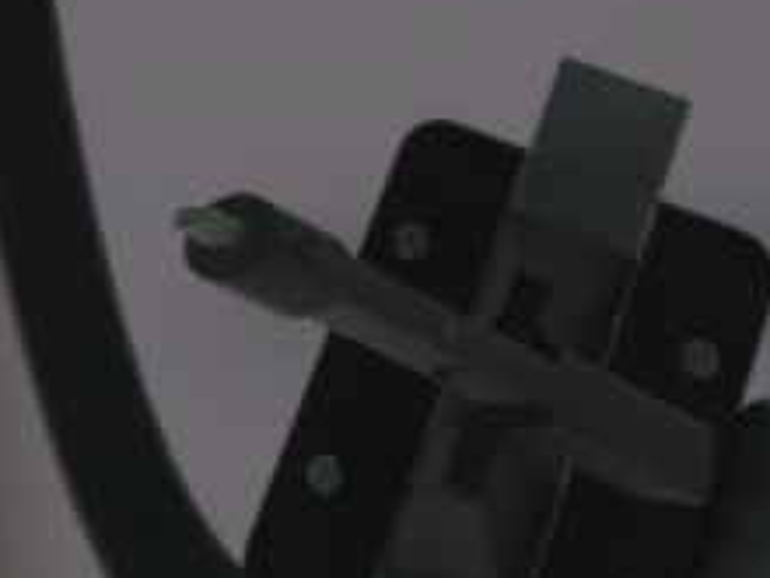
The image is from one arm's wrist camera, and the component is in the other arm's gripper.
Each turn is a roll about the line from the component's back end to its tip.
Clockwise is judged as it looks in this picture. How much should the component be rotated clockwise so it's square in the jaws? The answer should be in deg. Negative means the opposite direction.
13
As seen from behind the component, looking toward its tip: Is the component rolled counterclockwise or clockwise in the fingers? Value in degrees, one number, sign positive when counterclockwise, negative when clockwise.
-13
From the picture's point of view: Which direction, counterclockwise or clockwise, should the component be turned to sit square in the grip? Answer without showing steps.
Clockwise
